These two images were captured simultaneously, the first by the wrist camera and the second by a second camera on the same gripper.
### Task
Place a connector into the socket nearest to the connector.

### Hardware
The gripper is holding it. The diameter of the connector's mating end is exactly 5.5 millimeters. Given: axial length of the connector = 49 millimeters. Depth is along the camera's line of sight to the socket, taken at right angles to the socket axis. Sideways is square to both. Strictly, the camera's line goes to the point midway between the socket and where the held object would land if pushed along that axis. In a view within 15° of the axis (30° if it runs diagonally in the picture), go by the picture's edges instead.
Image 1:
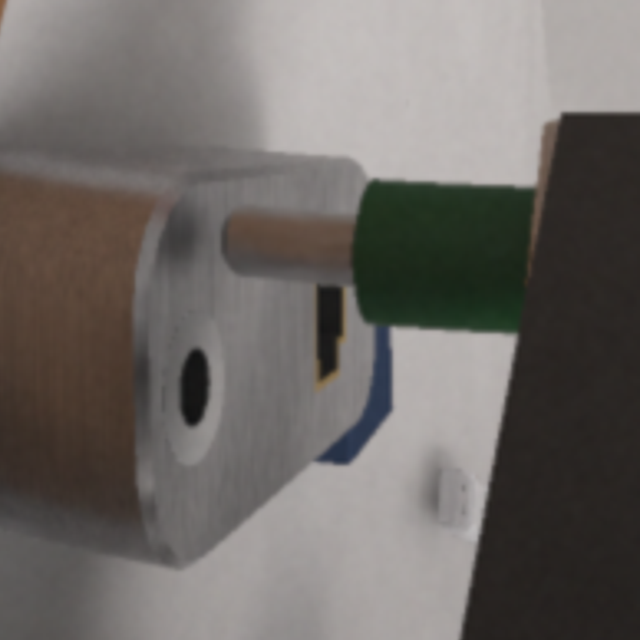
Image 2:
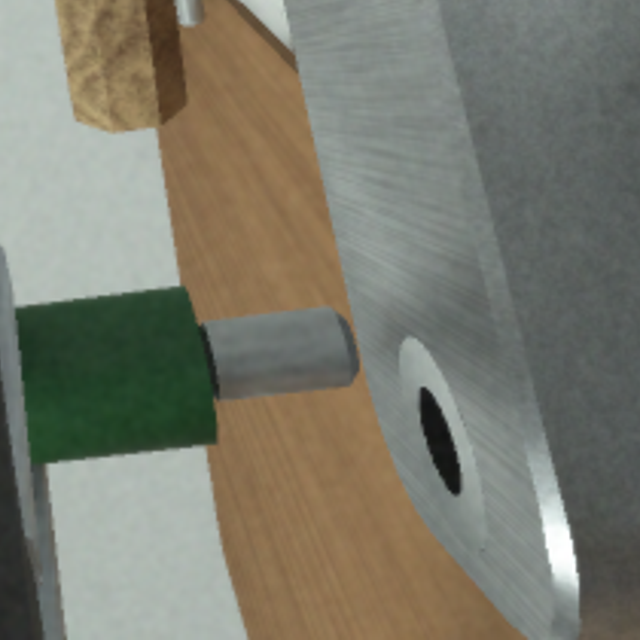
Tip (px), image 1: [230, 238]
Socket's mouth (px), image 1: [194, 387]
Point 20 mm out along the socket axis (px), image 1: [466, 416]
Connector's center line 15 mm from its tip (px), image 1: [426, 255]
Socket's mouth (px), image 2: [439, 439]
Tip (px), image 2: [349, 344]
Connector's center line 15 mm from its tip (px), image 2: [145, 368]
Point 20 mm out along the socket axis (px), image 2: [118, 475]
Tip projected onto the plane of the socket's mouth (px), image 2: [371, 341]
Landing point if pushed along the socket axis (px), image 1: [210, 236]

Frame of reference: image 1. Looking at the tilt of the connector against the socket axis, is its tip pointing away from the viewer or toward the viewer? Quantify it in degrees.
0.0 degrees

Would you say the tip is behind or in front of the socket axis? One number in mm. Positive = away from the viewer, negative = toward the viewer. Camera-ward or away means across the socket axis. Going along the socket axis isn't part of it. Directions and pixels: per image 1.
1.0

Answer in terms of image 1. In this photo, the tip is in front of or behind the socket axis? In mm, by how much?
1.0 mm behind

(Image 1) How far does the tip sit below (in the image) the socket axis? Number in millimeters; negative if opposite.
-11.6

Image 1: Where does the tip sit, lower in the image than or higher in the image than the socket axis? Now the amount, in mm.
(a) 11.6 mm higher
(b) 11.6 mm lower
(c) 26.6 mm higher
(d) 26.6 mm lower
a

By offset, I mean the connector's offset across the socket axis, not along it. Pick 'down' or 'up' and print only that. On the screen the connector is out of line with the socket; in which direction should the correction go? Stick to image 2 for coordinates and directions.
down

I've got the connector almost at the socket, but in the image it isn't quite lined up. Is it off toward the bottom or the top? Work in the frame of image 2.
top
